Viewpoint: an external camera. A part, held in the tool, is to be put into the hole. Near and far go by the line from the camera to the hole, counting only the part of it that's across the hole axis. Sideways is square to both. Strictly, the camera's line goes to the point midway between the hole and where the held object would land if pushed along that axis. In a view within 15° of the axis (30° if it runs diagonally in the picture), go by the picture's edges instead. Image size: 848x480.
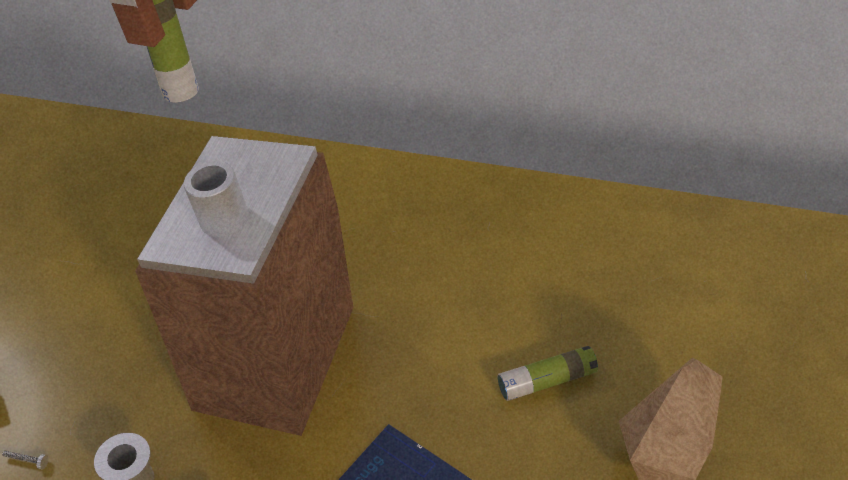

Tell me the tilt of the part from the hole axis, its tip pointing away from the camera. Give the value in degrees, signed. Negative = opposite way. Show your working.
If it were straight, the part would be seen about 55° from end-on
It's seen about 59° from end-on
Its back end leans 59 - 55 = 4° farther from the camera, so its tip points closer to the camera
So: -4
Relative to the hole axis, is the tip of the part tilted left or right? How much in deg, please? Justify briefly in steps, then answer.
Tip at (180, 92)
20 mm back along its center line: (167, 48)
If it were straight, that would be at (165, 51)
The difference has a component of 3.0 px right
At about 2.67 px/mm, that's 3.0 / 2.67 = 1.1 mm
Its back end leans asin(1.1 / 20) = 3° that way, so its tip points left
So: 3 degrees left
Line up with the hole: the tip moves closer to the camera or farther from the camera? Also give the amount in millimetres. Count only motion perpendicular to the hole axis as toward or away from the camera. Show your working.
Tip at (180, 92), hole at (208, 178)
Gap along the axis ≈ 41.3 mm
Pushed straight in, it lands at (210, 168)
Its miss has a component of 8.4 px farther from the camera
Scale that way ≈ 1.53 px/mm
Offset = 8.4 / 1.53 = 5.5 mm
So: 5.5 mm closer
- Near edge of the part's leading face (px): (184, 101)
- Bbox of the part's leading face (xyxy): [162, 82, 198, 103]
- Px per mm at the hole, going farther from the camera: 1.5
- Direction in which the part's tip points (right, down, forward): [0.10, 0.74, 0.66]
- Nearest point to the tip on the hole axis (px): (179, 102)
